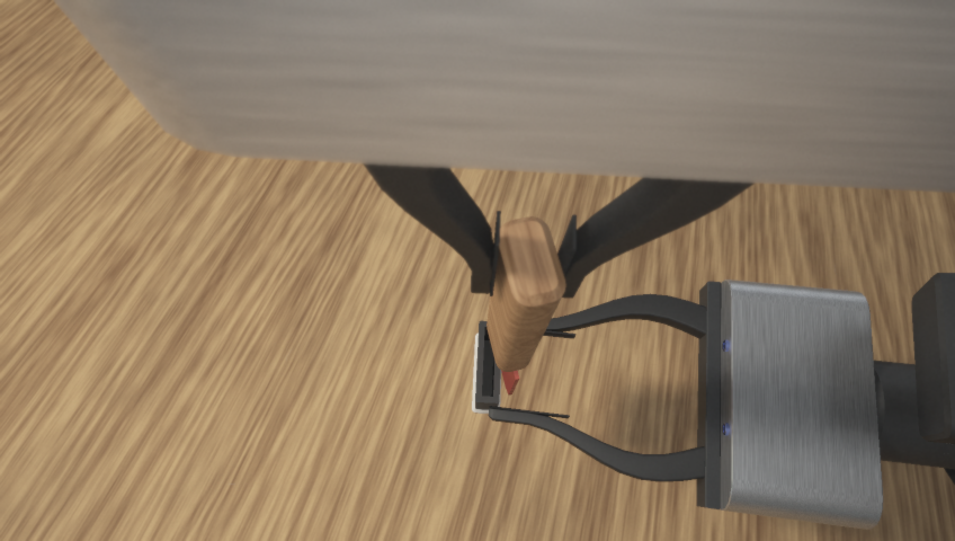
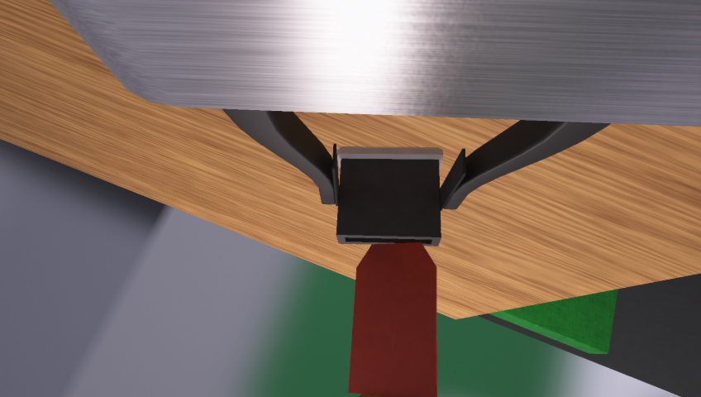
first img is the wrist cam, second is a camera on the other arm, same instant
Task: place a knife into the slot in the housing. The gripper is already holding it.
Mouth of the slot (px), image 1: (489, 361)
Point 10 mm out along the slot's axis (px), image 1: (489, 356)

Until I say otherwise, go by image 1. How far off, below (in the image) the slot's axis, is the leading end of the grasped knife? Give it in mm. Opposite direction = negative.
3.0

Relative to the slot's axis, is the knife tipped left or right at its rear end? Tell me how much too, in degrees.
1° right
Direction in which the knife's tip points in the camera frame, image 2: [0.07, -0.92, 0.38]
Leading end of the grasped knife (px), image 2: (396, 243)
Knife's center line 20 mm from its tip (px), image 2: (394, 304)
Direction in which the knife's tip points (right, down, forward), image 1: [-0.01, 0.33, 0.95]
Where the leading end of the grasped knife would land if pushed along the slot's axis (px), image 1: (500, 368)
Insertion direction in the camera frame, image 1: [0.00, 0.31, 0.95]
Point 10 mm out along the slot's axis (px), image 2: (387, 269)
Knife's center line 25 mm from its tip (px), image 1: (504, 354)

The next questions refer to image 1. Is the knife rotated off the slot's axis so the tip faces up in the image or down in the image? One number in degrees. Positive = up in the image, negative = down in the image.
-1

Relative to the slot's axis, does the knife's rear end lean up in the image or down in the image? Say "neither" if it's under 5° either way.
neither
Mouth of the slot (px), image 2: (388, 240)
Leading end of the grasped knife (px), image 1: (501, 367)
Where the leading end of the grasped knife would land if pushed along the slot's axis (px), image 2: (396, 236)

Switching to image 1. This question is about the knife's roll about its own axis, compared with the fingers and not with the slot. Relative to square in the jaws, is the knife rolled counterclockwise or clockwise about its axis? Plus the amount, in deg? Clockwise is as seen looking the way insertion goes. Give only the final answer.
16° counterclockwise
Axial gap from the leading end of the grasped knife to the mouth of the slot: 2.6 mm
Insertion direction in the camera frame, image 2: [0.05, -0.93, 0.37]

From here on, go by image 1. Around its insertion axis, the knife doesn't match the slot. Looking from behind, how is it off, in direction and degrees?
Counter-clockwise by 16°

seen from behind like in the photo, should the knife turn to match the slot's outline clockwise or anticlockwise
clockwise

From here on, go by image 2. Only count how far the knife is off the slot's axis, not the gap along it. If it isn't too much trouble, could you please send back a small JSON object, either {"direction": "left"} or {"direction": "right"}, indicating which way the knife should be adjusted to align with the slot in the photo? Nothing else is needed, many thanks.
{"direction": "left"}

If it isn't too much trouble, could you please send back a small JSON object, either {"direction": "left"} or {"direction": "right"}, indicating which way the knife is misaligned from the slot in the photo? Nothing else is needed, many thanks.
{"direction": "right"}
